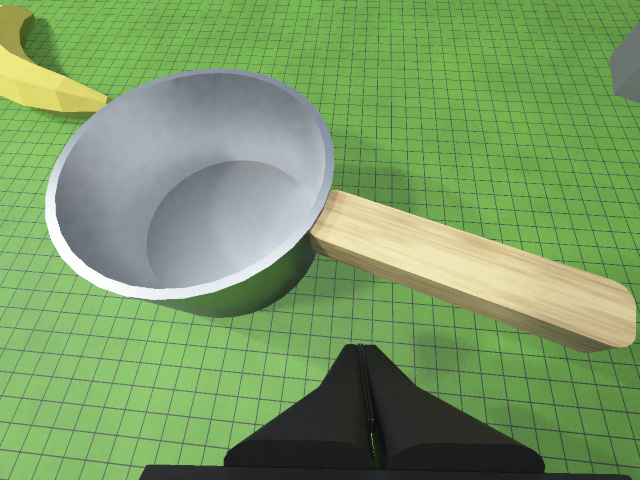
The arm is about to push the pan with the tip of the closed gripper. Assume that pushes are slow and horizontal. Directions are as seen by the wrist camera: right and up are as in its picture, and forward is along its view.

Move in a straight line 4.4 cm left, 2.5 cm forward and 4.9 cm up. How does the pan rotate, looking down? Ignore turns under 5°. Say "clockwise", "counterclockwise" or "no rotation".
no rotation

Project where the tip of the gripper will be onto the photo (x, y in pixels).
(246, 209)

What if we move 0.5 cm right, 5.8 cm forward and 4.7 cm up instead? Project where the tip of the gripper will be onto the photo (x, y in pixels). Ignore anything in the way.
(355, 220)

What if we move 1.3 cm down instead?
(360, 388)
